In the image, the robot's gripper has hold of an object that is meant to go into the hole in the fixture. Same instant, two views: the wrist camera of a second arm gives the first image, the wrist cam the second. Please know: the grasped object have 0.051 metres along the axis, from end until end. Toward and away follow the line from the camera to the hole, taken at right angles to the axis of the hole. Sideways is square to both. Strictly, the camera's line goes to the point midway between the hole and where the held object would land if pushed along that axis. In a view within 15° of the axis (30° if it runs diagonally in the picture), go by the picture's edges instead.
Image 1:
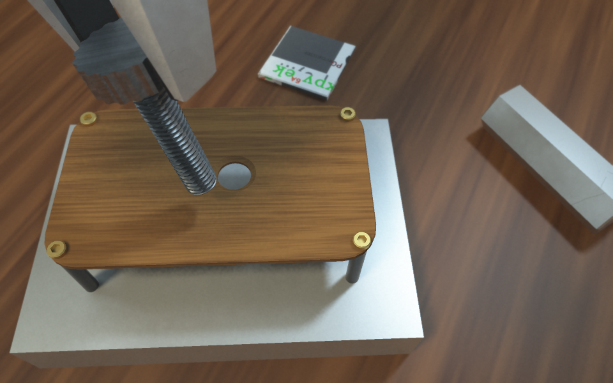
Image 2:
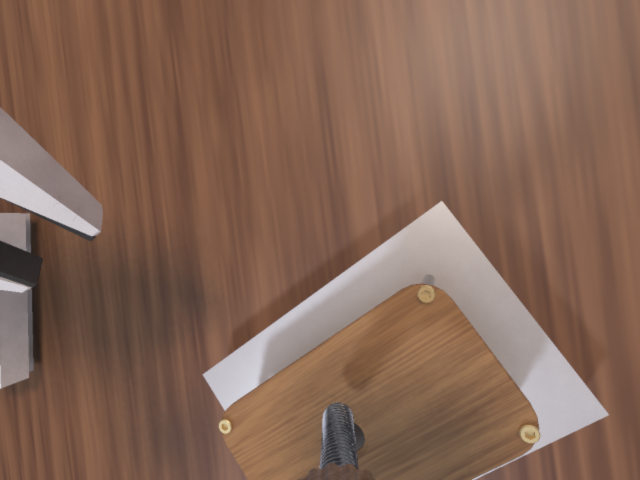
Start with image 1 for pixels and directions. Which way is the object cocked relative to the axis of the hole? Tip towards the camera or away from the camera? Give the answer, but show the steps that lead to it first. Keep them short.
Tip at (202, 183)
50 mm back along its center line: (124, 46)
If it were straight, that would be at (166, 63)
The difference has a component of 30.3 px away from the camera
At about 3.07 px/mm, that's 30.3 / 3.07 = 9.9 mm
Its back end leans asin(9.9 / 50) = 11° that way, so its tip points towards the camera
Answer: towards

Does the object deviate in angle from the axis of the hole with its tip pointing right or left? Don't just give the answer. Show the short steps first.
Tip at (202, 183)
50 mm back along its center line: (124, 46)
If it were straight, that would be at (166, 63)
The difference has a component of 39.7 px left
At about 4.55 px/mm, that's 39.7 / 4.55 = 8.7 mm
Its back end leans asin(8.7 / 50) = 10° that way, so its tip points right
Answer: right

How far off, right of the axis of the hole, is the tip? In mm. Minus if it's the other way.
-10.6

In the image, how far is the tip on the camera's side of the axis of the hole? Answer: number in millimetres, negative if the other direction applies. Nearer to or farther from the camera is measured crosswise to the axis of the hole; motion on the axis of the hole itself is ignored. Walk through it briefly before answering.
Image 1: tip at (202, 183), hole at (233, 173)
Image 2: tip at (338, 416), hole at (348, 438)
Let g be the gap along the axis, d the offset away from image 1's camera, and s the offset to the right in image 1
s ≈ -10.6 mm
In image 1 it looks -1.3 mm out along the axis: 0.56 g + 0.83 d + 0.05 s = -1.3
In image 2 it looks -5.6 mm across the axis (right is positive): 0.95 d - 0.31 s = -5.6
Solving: g = 12.5 mm, d = -9.4 mm
Answer: 9.4

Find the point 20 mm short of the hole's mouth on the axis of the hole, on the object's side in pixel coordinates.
(227, 137)

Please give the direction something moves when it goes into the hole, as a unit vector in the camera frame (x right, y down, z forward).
[-0.02, 0.53, 0.85]

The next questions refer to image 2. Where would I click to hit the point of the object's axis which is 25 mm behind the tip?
(339, 465)

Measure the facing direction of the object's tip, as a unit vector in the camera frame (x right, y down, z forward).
[0.04, -0.04, 1.00]

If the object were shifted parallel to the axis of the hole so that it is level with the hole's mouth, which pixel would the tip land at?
(346, 399)

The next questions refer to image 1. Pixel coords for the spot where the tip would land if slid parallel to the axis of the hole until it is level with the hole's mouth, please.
(208, 203)

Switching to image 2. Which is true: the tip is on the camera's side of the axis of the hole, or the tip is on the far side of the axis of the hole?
camera's side

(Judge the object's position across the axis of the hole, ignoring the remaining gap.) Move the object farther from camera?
Yes
